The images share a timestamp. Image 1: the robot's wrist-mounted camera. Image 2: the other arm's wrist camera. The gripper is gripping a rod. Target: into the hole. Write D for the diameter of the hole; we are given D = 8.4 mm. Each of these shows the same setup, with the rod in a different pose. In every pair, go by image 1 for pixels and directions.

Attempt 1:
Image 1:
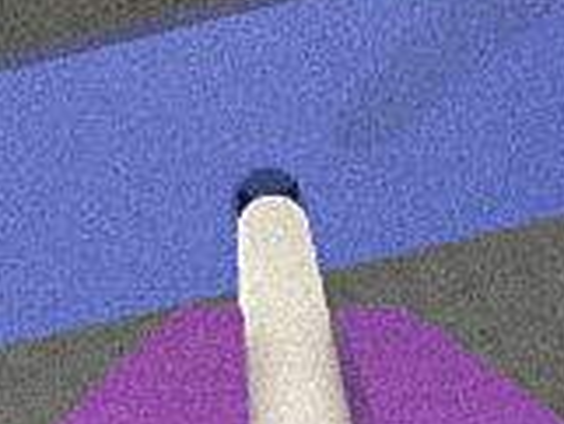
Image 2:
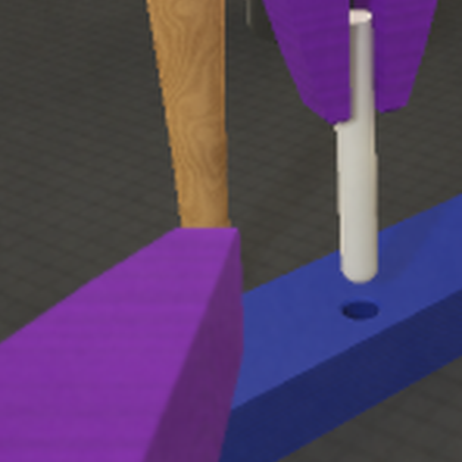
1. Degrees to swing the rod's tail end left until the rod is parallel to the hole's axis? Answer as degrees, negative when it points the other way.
0
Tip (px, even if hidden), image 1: [271, 220]
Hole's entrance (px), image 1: [269, 203]
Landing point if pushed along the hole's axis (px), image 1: [269, 203]

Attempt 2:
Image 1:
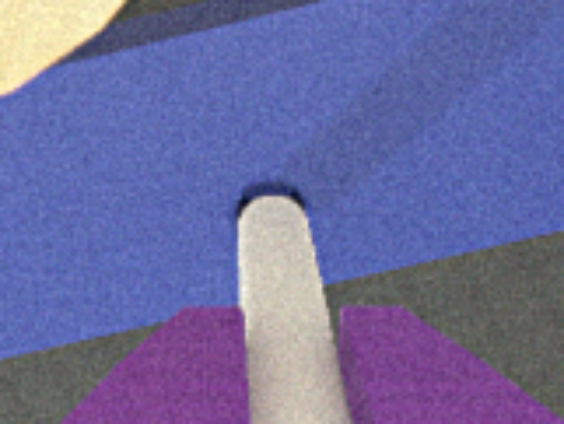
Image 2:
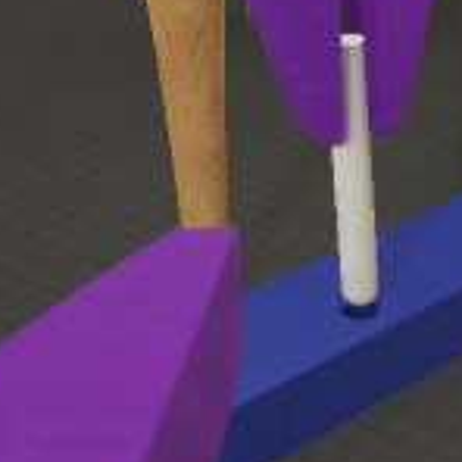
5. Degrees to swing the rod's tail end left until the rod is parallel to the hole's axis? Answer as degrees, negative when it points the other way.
0
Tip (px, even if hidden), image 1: [271, 220]
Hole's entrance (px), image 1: [271, 215]
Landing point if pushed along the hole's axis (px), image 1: [271, 216]
